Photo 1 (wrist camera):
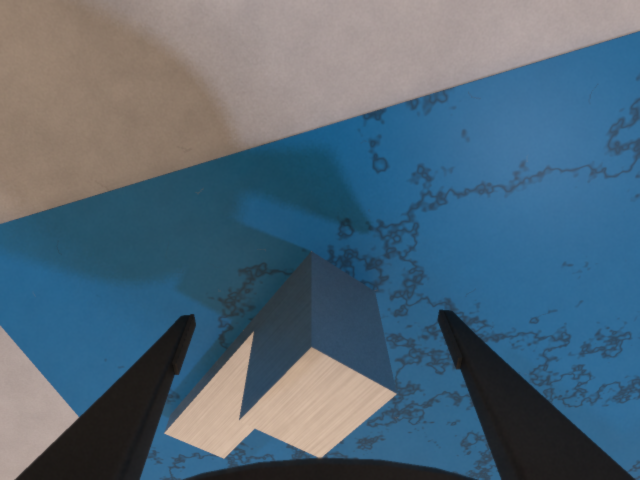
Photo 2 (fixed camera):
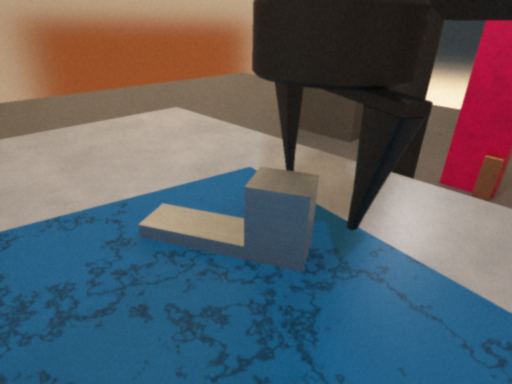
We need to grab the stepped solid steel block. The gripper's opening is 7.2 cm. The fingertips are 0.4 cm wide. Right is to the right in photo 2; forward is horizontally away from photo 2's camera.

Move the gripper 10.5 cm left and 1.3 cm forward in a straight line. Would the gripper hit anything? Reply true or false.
false
